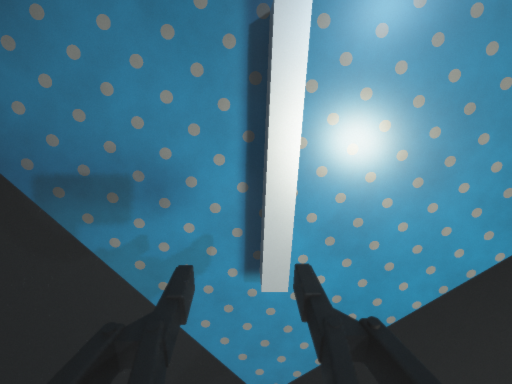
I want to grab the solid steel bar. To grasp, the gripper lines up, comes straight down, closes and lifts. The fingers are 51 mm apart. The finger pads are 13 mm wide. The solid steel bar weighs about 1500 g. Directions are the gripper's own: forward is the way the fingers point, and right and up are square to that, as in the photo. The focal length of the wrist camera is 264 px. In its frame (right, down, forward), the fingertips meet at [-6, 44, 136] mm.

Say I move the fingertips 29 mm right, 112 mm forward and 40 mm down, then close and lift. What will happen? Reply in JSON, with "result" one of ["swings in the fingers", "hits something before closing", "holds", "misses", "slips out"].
{"result": "swings in the fingers"}

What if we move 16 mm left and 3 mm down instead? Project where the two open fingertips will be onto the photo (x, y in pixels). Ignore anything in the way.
[163, 282] and [263, 281]

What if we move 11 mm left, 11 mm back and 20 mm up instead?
[161, 255] and [275, 254]

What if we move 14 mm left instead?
[166, 278] and [266, 276]

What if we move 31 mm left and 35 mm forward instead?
[155, 242] and [236, 242]

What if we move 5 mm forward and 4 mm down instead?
[196, 277] and [291, 275]

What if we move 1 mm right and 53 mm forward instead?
[208, 229] and [281, 228]

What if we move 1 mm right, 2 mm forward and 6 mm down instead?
[196, 284] and [293, 282]
